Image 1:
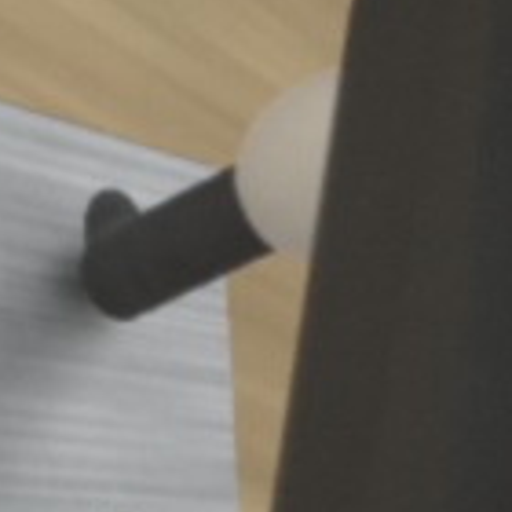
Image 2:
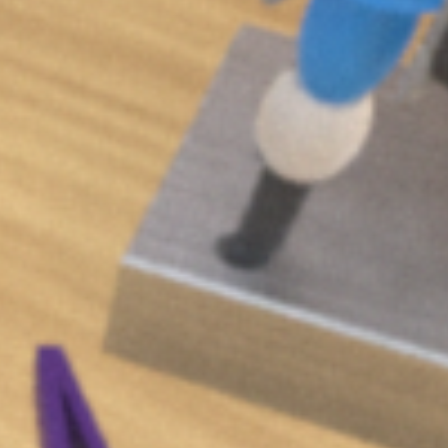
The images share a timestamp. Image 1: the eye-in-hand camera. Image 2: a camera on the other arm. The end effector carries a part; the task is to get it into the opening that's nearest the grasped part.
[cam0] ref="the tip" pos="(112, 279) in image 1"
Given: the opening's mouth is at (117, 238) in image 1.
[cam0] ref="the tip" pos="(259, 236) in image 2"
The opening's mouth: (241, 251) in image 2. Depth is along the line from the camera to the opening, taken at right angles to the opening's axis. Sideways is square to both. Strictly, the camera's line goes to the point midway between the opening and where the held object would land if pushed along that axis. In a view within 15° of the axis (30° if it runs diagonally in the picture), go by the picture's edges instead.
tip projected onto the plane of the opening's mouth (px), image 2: (258, 239)
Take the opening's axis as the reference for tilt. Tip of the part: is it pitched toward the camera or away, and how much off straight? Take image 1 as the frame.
Away, 2°
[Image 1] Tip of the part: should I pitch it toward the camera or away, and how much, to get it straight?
Toward, 2°
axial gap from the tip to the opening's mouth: 1 mm
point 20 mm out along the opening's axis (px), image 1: (310, 187)
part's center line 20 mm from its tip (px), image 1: (291, 189)
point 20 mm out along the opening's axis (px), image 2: (274, 146)
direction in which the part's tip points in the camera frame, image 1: [-0.77, 0.46, 0.44]
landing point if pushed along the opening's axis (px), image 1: (105, 280)
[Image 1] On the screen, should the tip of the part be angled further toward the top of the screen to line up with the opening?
Yes
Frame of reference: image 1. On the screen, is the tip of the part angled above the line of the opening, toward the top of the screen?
No
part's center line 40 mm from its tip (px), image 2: (350, 40)
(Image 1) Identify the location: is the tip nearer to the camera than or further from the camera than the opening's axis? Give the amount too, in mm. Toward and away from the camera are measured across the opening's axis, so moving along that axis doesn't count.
nearer, 3 mm
